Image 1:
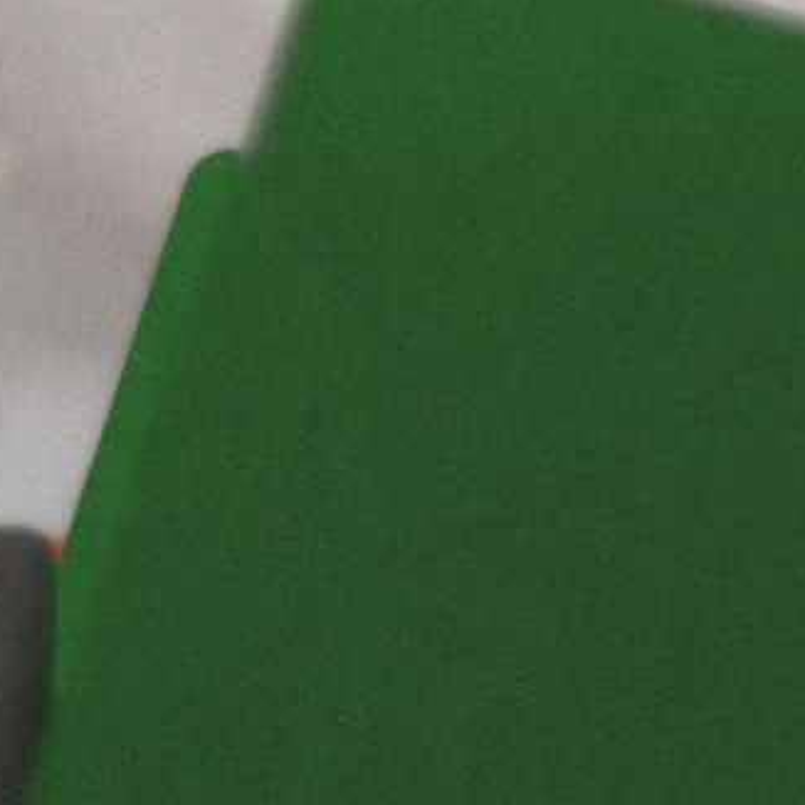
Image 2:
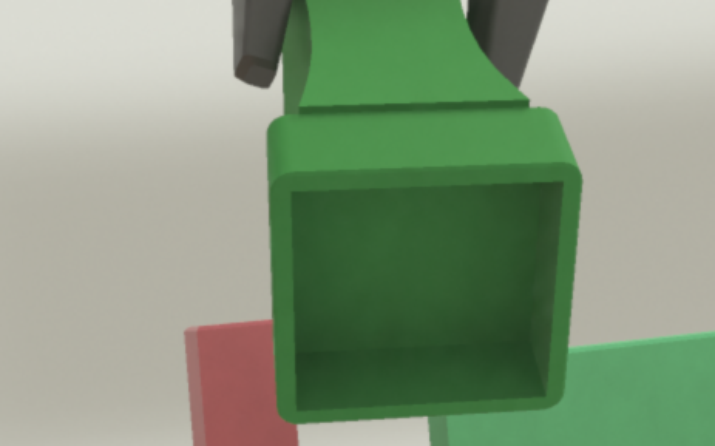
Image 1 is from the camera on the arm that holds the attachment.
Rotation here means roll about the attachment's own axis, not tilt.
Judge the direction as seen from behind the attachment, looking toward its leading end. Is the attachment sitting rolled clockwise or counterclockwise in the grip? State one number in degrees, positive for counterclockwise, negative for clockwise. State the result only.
-19
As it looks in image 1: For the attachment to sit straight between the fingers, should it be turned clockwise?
No
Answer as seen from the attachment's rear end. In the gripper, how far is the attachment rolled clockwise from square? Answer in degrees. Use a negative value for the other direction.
+19
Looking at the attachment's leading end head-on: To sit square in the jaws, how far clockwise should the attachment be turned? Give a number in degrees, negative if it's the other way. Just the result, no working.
+19
